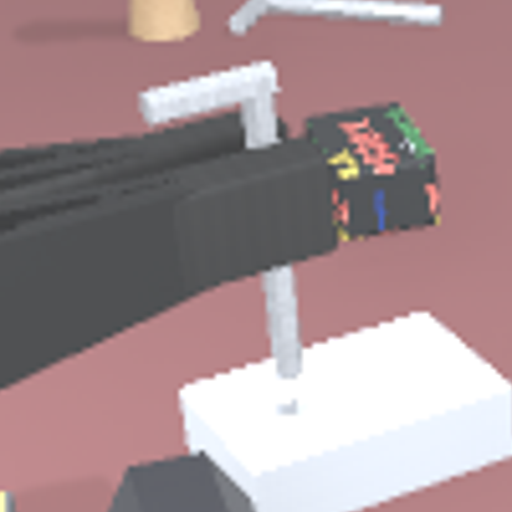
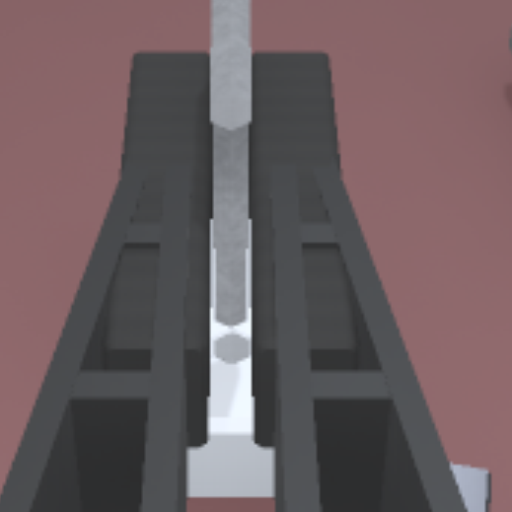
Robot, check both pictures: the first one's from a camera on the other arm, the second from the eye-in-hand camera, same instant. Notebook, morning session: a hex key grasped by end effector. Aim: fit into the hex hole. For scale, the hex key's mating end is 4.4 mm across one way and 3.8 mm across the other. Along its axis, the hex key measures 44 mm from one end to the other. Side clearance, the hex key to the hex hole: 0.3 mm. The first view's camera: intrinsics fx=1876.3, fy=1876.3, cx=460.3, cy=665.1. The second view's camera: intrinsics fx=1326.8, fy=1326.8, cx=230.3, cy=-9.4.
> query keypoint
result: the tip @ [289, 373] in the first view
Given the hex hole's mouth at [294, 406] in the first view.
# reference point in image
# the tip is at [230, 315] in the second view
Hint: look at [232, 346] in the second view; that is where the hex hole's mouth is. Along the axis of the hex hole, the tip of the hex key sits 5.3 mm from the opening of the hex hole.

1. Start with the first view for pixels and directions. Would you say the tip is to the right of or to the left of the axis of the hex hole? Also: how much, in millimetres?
0 mm
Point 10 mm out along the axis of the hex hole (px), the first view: [286, 344]
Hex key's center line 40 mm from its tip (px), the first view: [257, 97]
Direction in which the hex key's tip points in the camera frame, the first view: [0.04, 0.77, 0.63]
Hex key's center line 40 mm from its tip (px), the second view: [230, 35]
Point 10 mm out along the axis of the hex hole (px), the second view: [232, 286]
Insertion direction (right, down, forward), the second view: [0.00, 0.83, 0.55]
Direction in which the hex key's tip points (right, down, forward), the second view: [0.00, 0.83, 0.55]
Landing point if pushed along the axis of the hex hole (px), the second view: [230, 346]
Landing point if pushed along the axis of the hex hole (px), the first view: [293, 406]
